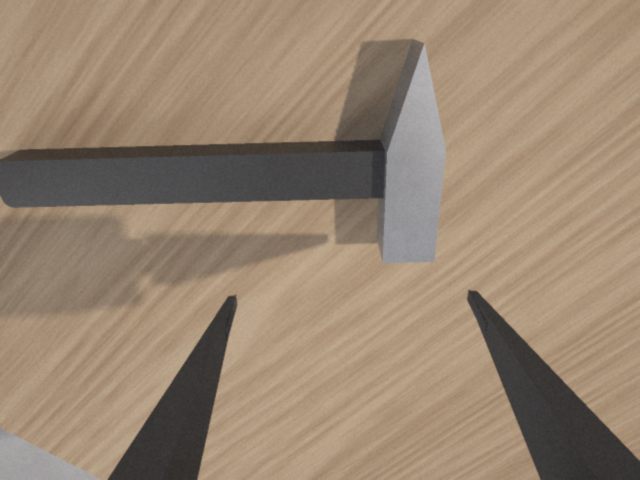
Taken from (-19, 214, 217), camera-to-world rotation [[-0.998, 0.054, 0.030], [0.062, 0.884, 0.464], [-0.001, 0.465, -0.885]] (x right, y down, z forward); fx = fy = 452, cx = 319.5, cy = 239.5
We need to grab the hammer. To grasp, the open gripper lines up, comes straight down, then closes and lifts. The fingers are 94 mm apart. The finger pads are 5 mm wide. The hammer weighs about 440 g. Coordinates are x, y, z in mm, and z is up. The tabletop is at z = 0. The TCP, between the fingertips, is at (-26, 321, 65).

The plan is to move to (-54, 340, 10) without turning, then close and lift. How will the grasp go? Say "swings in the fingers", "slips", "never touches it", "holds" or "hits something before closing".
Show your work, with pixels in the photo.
Open fingertips: (312, 266) and (489, 263)
Their height above the table: 10 mm
Way in: clear.
Between the pads: nothing. They close 8 mm to the side of it.
Answer: never touches it

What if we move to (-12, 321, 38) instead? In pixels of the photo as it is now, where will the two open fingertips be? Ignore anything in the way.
(216, 267) and (420, 263)

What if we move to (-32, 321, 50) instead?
(257, 279) and (473, 274)

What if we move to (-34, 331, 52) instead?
(264, 301) and (476, 296)

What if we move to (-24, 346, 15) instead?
(256, 284) and (433, 280)

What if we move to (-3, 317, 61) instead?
(181, 288) and (409, 284)

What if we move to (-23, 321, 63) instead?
(232, 297) and (460, 293)
